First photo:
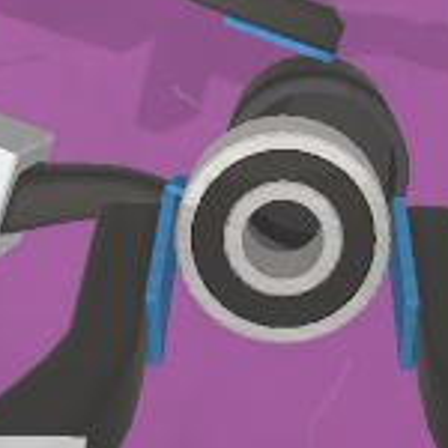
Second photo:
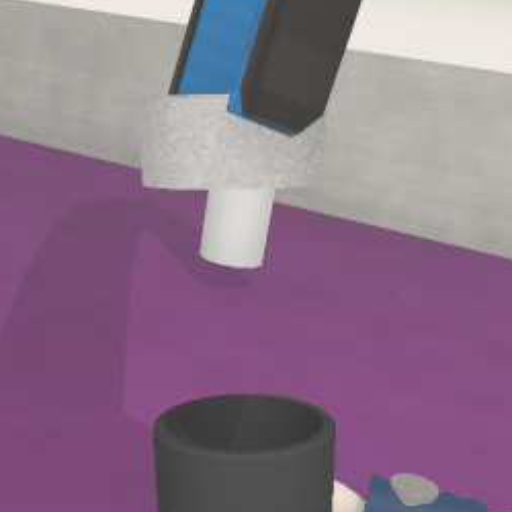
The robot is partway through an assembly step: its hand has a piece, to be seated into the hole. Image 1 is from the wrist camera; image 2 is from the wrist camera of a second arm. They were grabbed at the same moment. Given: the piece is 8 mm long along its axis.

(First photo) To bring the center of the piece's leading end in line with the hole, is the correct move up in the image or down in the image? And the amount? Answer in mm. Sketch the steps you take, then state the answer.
Leading end at x=283, y=215, hole at x=314, y=172
Gap along the axis ≈ 28.3 mm
Pushed straight in, it lands at x=285, y=153
Its miss has a component of 19.0 px up in the image
Scale that way ≈ 8.3 px/mm
Offset = 19.0 / 8.3 = 2.3 mm
So: Down, 2.3 mm

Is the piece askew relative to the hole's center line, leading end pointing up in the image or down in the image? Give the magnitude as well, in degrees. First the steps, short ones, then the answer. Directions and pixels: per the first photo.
Leading end at x=283, y=215
10 mm back along its center line: x=283, y=244
If it were straight, that would be at x=282, y=244
The difference has a component of 0.1 px down in the image
At about 11.26 px/mm, that's 0.1 / 11.26 = 0.0 mm
Its rear end leans asin(0.0 / 10) = 0° that way
So: 0 degrees

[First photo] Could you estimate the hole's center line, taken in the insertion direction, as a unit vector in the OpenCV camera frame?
[0.00, -0.14, 0.99]

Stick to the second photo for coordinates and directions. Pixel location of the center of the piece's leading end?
x=233, y=182

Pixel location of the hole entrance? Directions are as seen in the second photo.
x=244, y=421

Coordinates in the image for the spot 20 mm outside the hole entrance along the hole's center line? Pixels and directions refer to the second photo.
x=243, y=256

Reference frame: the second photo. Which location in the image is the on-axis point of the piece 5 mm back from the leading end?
x=232, y=132

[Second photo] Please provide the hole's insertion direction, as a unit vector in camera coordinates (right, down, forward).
[0.02, 0.92, 0.38]

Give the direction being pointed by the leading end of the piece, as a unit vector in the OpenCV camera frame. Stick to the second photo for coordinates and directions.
[0.02, 0.92, 0.38]

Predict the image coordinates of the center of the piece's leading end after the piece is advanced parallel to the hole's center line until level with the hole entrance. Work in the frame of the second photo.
x=235, y=432

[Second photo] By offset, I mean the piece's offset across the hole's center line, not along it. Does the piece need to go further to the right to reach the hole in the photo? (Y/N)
Y

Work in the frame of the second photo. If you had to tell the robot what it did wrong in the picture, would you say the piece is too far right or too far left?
I'd say it's too far left.
